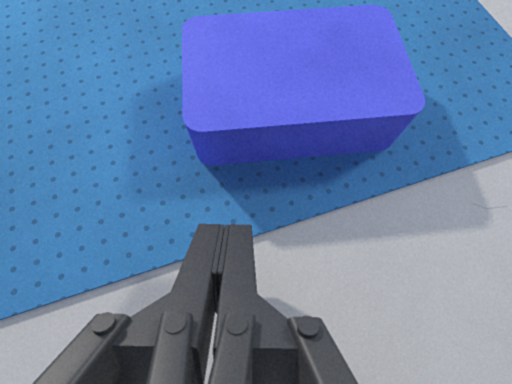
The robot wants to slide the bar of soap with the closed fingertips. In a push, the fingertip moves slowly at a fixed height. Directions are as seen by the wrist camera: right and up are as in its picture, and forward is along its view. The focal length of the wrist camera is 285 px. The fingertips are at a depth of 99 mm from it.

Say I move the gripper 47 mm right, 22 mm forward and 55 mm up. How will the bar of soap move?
It slides, and turns counterclockwise by about 20° (seen from above).

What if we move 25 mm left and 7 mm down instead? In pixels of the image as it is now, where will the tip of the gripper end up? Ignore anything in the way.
[154, 263]

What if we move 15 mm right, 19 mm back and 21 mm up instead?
[272, 181]
